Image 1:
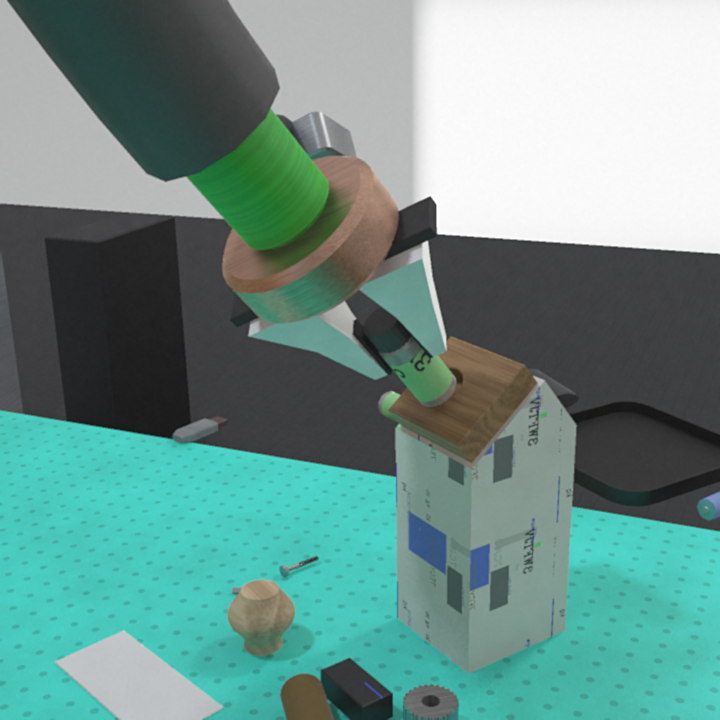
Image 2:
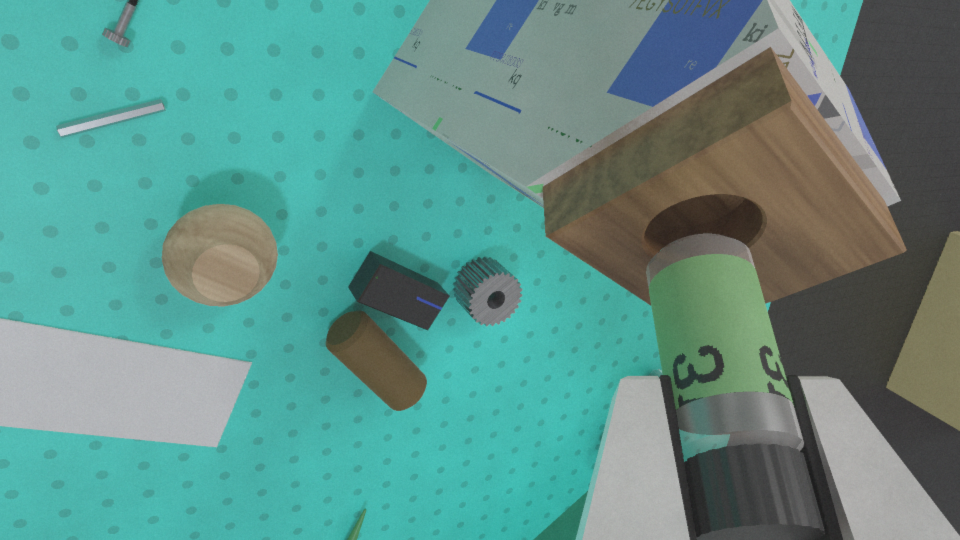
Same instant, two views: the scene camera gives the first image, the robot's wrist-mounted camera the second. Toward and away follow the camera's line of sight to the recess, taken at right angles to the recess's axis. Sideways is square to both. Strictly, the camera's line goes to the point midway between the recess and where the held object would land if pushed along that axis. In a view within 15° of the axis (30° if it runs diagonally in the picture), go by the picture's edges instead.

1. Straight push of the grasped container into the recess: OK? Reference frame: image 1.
Not yet. Move the grasped container 2.8 mm right and 5.2 mm away from the camera. Then push it straight in.
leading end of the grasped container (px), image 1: [439, 392]
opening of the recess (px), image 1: [441, 386]
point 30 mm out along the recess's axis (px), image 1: [410, 347]
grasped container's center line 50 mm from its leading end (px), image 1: [386, 326]
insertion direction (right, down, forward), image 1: [0.53, 0.61, 0.58]
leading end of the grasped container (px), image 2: [695, 257]
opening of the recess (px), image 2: [702, 233]
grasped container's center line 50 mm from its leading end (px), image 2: [751, 509]
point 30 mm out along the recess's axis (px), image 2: [734, 370]
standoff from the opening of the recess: 1.9 mm
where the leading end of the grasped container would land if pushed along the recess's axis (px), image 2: [694, 250]
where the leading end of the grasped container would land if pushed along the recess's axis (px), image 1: [441, 394]
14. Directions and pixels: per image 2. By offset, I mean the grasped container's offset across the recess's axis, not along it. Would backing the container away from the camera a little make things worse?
Yes
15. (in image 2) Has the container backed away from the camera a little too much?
Yes
